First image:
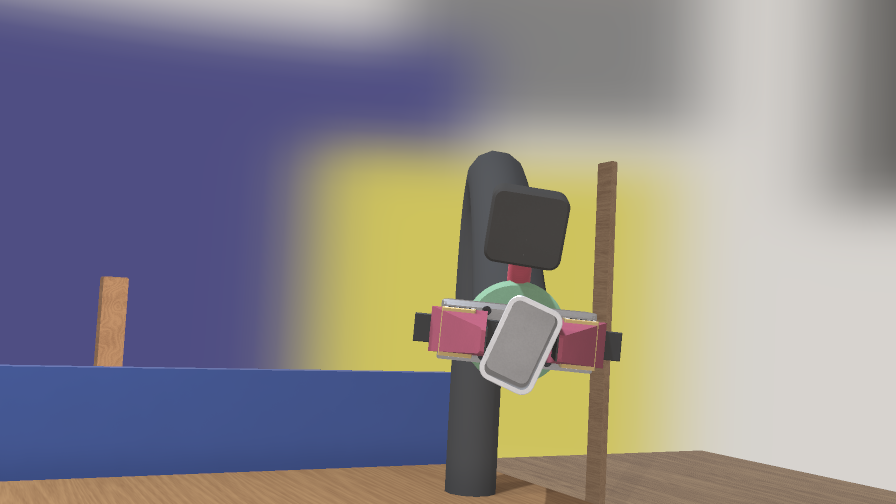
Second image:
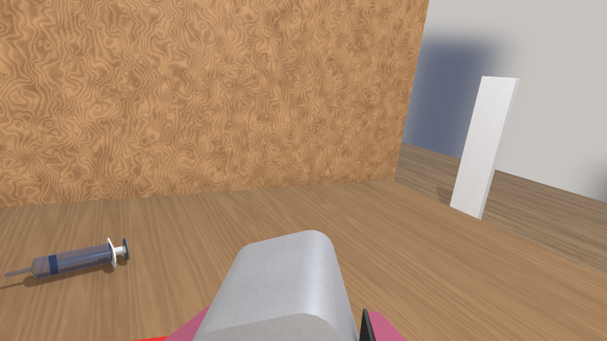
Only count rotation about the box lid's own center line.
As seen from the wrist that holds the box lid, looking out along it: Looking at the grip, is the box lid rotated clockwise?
No

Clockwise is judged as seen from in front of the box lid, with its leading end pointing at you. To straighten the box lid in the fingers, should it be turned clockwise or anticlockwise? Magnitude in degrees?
20 degrees anticlockwise

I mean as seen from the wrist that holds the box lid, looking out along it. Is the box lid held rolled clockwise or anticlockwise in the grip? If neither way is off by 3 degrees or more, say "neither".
Anticlockwise

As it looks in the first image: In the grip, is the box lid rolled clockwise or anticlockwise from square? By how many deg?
20 degrees clockwise
